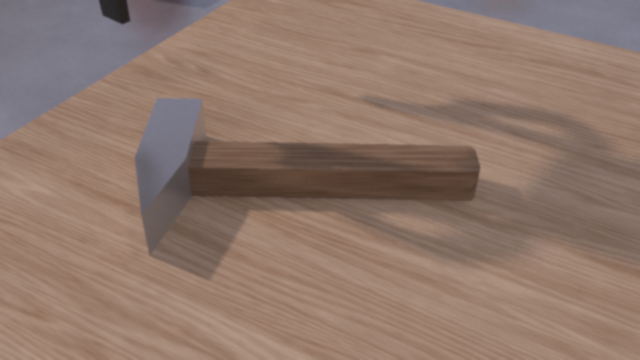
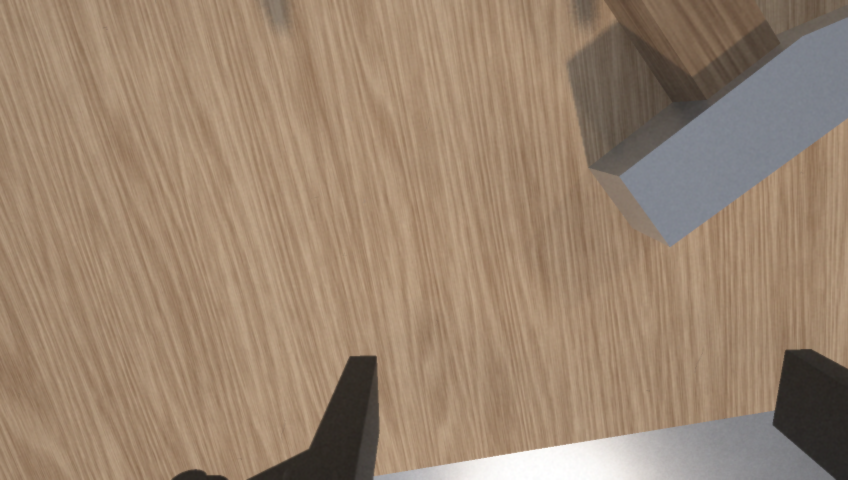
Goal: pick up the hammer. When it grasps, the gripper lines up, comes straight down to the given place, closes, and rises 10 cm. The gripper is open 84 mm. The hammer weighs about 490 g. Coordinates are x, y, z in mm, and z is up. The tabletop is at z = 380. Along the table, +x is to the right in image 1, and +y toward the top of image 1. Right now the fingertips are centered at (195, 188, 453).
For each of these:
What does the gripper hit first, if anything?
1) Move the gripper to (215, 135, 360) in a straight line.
The hammer
